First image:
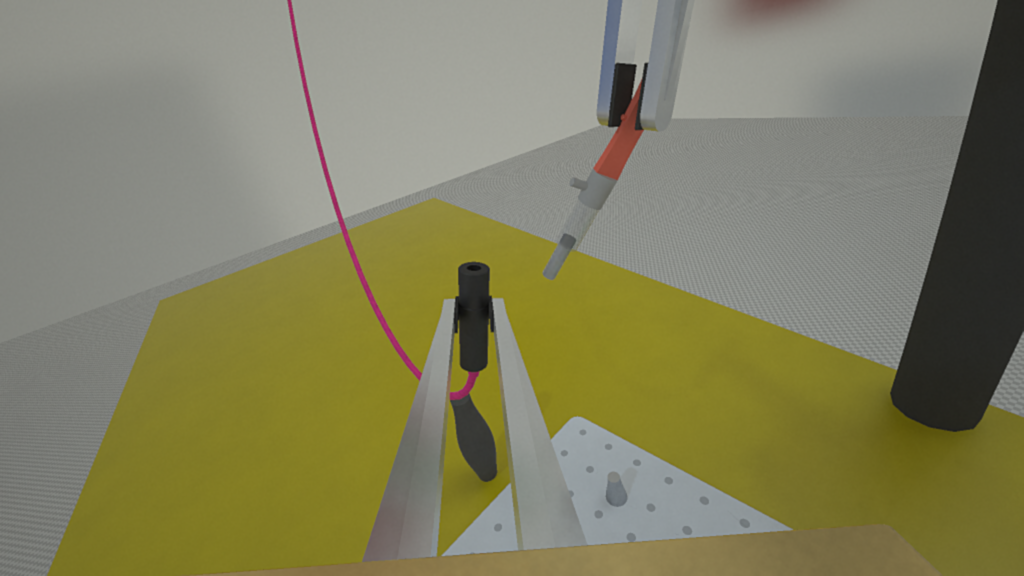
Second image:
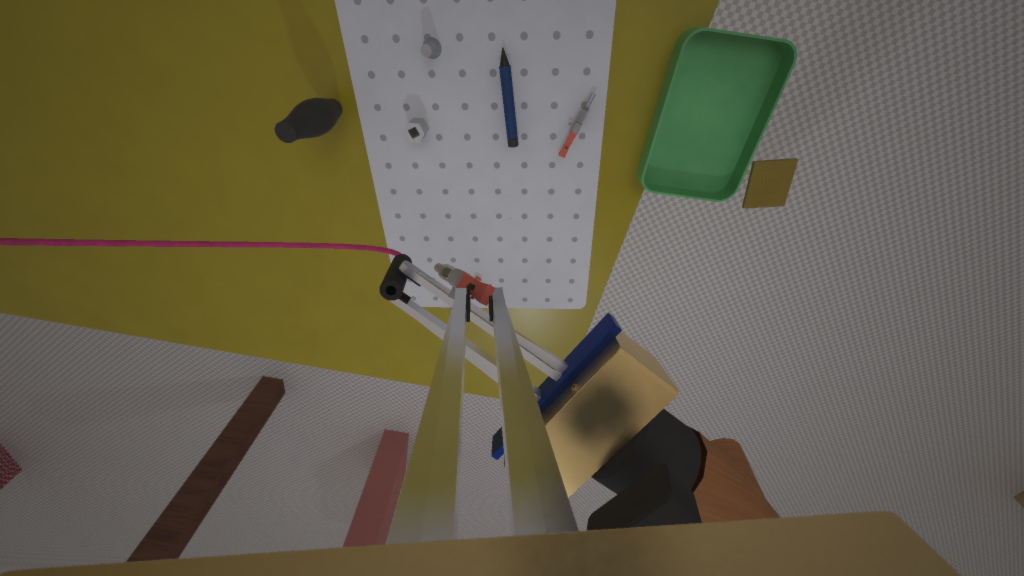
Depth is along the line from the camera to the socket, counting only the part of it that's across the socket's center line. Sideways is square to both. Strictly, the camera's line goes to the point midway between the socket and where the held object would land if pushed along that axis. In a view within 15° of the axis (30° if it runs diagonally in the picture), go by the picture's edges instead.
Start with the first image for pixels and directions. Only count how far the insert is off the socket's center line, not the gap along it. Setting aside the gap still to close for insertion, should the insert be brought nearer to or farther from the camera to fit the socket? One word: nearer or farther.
farther
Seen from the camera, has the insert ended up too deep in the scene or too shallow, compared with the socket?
Too shallow
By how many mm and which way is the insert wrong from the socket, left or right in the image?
29 mm right
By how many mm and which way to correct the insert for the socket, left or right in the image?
29 mm left
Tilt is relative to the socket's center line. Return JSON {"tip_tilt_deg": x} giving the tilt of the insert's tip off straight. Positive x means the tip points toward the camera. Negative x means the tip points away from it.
{"tip_tilt_deg": -7}
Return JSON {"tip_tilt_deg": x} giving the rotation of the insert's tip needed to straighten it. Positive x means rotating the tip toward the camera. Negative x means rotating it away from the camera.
{"tip_tilt_deg": 7}
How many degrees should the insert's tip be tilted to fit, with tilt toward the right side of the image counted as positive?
20°
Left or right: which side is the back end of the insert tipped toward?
Right
